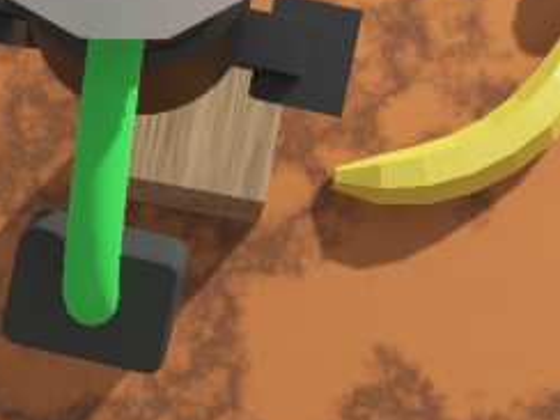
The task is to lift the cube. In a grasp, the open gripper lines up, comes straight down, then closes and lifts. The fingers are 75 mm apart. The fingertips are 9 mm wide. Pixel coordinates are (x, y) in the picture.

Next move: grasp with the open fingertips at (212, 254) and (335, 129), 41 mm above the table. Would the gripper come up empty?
Yes.
